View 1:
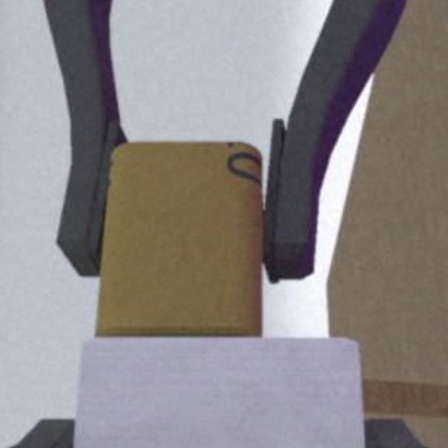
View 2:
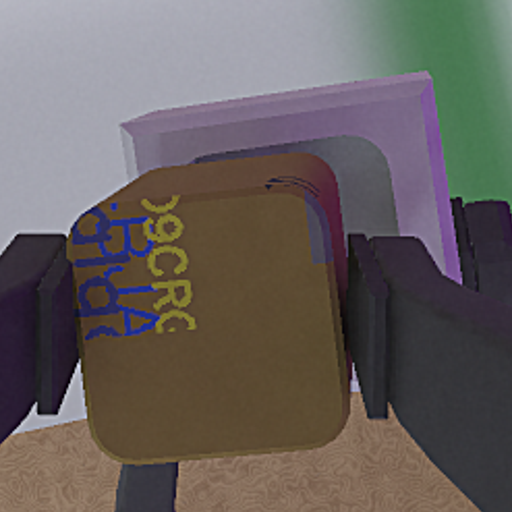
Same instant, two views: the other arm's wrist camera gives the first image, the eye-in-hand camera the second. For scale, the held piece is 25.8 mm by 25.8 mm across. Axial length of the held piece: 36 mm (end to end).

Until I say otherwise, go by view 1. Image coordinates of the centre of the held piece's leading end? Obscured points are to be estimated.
(182,367)
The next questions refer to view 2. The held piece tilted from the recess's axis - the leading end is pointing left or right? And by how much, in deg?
Left, 1°
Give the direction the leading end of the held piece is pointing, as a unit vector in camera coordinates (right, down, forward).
[0.11, -0.04, 0.99]
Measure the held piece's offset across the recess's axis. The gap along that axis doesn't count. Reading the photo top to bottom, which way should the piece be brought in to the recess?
Toward the top
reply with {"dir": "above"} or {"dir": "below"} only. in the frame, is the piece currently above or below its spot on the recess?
{"dir": "below"}
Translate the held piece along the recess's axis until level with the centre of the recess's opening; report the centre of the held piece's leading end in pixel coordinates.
(243,260)
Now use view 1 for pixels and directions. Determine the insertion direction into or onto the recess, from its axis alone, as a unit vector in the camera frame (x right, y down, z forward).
[0.00, 0.89, -0.45]
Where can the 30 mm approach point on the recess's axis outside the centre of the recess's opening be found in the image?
(220,226)
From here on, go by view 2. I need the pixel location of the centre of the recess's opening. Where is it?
(291,252)
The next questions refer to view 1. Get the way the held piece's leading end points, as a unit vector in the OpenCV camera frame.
[-0.02, 0.89, -0.45]
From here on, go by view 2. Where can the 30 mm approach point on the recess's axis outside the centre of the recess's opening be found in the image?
(269,301)
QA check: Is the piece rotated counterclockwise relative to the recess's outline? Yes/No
No
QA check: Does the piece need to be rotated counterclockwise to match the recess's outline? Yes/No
Yes
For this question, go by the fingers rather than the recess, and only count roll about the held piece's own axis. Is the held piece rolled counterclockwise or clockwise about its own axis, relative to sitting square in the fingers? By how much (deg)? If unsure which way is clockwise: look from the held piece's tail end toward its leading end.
Counterclockwise, 7°
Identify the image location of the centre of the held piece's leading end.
(240,264)
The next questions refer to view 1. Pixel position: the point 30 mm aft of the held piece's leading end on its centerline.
(189,211)
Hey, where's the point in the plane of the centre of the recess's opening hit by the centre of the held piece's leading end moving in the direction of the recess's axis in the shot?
(181,383)
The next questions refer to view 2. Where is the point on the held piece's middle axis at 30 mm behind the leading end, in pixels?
(213,315)
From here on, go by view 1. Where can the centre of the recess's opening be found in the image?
(219,384)
